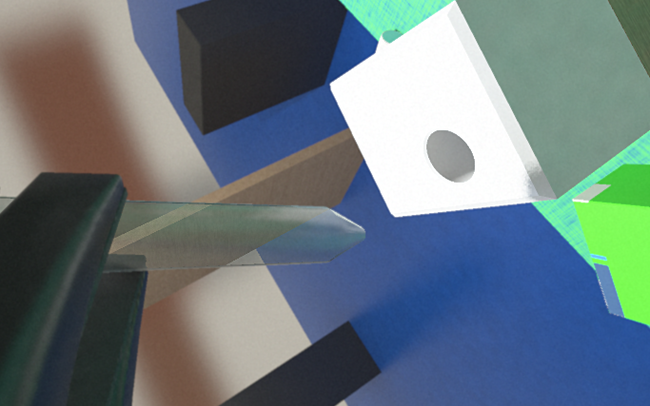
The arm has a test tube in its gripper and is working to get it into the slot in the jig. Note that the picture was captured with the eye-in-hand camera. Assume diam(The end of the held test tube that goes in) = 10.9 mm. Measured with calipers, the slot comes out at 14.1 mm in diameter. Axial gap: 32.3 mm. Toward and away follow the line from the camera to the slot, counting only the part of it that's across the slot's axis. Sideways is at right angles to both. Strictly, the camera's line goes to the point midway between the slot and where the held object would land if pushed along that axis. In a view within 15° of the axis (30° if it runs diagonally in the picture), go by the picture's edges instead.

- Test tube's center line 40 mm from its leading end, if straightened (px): (187, 340)
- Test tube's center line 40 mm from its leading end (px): (175, 235)
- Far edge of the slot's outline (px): (431, 167)
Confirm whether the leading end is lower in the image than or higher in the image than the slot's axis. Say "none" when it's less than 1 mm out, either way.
Lower
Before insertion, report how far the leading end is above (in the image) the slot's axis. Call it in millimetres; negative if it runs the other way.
-4.7
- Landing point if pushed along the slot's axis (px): (462, 172)
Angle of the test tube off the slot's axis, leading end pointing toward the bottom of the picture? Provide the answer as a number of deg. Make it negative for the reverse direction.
23
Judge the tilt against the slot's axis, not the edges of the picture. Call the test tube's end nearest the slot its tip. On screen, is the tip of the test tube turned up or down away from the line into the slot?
down
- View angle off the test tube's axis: 49°
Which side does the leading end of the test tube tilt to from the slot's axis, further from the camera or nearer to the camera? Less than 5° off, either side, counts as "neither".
Further
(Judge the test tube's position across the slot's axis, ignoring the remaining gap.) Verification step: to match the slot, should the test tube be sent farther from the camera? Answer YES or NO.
YES
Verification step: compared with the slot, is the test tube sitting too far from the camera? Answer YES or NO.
NO
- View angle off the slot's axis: 47°
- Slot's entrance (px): (448, 157)
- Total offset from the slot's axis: 4.8 mm
